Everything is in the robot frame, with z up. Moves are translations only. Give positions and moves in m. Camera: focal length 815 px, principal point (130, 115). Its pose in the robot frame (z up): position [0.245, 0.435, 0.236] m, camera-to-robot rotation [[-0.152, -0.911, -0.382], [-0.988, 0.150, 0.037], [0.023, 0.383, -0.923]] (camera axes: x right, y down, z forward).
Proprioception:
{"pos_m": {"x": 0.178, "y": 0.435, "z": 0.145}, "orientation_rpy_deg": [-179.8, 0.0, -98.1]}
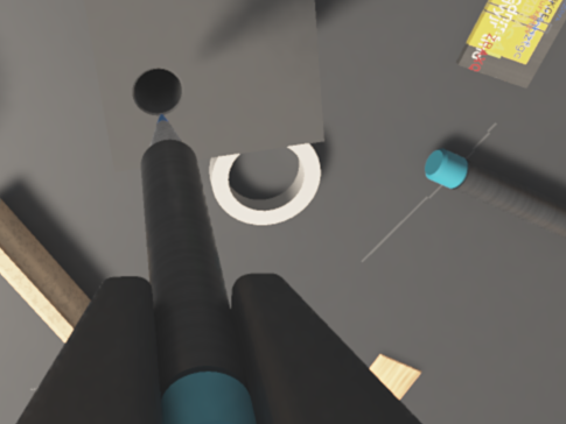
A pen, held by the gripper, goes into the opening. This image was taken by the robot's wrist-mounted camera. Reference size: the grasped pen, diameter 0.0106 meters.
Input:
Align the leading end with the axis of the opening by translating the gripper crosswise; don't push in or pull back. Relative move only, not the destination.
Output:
{"x": 0.000, "y": 0.000, "z": 0.000}

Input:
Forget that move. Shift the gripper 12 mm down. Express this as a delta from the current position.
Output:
{"x": 0.000, "y": 0.000, "z": -0.012}
